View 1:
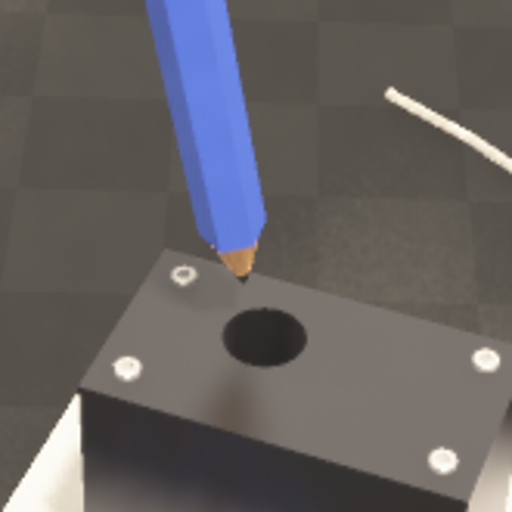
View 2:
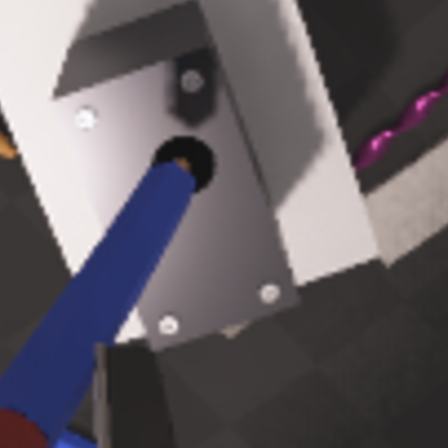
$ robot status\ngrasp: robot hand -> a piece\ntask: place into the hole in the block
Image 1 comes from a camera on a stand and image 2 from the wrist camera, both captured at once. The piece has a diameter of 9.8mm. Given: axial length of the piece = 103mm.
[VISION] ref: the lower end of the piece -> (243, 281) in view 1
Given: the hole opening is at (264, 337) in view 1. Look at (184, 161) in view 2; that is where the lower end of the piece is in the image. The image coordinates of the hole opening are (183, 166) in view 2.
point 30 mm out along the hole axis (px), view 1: (269, 183)
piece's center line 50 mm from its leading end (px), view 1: (195, 48)
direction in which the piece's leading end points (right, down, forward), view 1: [0.11, 0.60, 0.79]
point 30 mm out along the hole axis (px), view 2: (188, 225)
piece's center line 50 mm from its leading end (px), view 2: (114, 276)
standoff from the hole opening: 0.0089 m
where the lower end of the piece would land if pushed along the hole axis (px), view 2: (183, 145)
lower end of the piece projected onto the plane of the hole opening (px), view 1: (242, 324)
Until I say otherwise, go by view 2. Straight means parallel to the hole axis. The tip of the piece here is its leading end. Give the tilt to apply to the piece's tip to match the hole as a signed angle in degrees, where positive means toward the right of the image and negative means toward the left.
-13.1°
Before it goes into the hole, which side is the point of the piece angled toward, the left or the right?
It's angled toward the right.
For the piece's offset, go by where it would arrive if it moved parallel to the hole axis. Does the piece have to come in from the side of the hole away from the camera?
No
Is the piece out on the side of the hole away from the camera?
No
